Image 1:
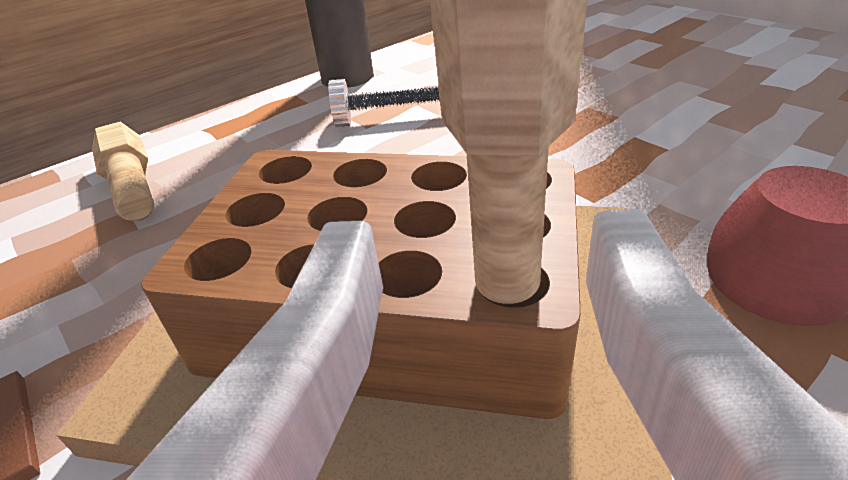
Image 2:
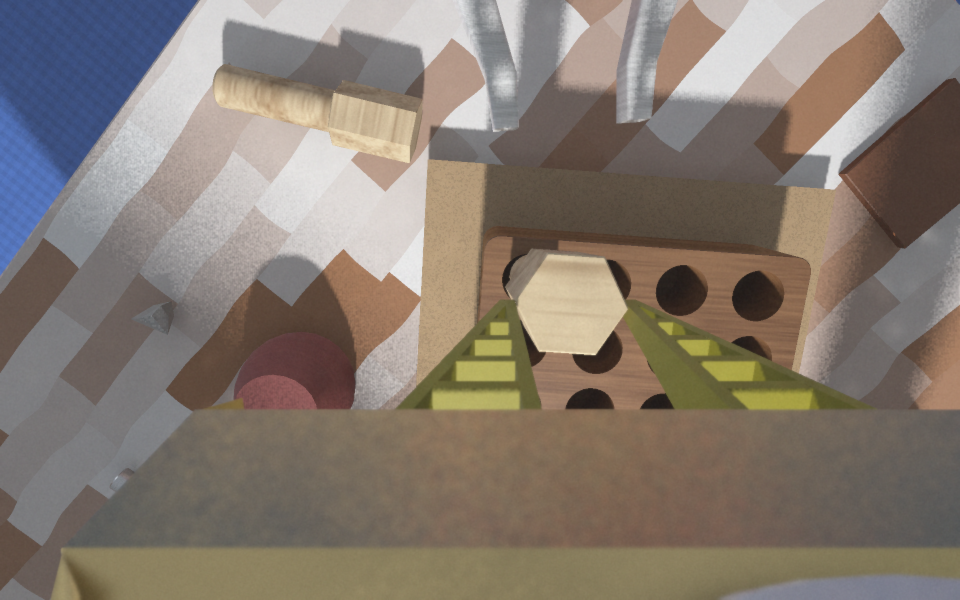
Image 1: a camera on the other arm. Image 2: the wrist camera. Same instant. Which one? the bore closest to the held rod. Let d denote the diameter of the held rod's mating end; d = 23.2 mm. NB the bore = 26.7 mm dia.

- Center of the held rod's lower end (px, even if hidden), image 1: [507, 281]
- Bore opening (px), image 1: [512, 281]
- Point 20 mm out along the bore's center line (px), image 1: [514, 238]
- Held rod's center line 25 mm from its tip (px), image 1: [507, 231]
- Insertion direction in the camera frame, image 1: [0.07, 0.78, 0.62]
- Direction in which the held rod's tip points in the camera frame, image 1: [0.10, 0.72, 0.69]
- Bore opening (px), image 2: [528, 279]
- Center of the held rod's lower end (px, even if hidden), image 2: [532, 276]
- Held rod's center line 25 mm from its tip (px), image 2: [538, 281]
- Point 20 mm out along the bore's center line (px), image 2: [531, 287]
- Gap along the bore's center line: 1.1 mm
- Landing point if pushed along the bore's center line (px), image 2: [532, 276]
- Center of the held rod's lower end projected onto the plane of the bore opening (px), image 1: [507, 284]
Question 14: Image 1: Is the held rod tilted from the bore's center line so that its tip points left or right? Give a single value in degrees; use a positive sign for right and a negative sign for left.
1.1
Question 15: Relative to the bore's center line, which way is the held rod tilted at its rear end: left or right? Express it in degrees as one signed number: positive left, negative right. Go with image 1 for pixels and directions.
1.1
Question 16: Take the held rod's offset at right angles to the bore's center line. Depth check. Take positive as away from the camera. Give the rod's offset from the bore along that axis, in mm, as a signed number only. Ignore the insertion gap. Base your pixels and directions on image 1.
-1.8
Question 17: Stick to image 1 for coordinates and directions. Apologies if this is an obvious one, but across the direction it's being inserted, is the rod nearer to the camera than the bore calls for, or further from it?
nearer
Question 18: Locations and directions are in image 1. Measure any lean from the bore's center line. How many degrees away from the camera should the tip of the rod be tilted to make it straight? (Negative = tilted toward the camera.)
-5.8°
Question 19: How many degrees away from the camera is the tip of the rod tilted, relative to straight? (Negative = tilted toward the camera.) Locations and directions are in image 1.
5.8°
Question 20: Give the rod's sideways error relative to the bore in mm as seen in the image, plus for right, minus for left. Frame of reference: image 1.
-1.9 mm
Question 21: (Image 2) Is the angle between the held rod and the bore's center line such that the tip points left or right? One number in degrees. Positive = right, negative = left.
-1.2
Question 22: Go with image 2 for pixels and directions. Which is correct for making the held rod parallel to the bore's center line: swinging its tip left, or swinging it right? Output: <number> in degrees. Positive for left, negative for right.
-1.2
